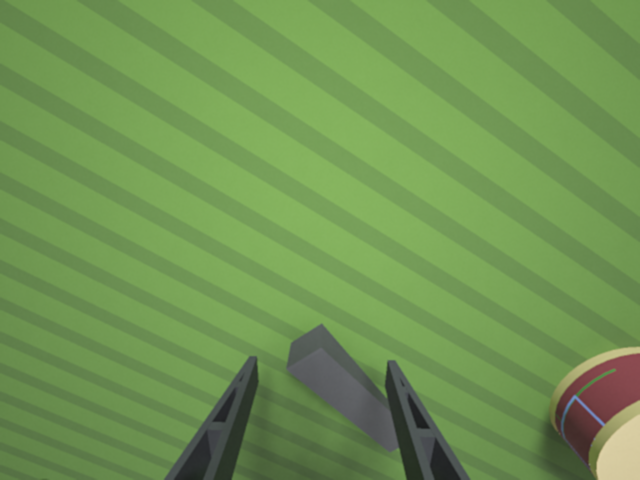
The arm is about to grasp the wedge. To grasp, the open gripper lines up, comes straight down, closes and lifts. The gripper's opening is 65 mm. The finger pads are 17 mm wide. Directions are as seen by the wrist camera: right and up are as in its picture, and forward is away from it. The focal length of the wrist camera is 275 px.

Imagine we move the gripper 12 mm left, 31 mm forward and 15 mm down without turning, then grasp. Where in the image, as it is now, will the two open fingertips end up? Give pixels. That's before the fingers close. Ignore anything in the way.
(249, 370) and (354, 373)

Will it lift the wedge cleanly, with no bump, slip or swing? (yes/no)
no

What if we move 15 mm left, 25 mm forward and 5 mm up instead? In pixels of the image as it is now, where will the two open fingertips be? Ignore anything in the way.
(242, 341) and (350, 344)

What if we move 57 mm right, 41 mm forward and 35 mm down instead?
(358, 392) and (457, 395)

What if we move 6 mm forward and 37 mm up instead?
(260, 293) and (383, 296)

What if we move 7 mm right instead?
(271, 369) and (399, 373)

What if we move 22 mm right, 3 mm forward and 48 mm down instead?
(301, 459) and (427, 463)
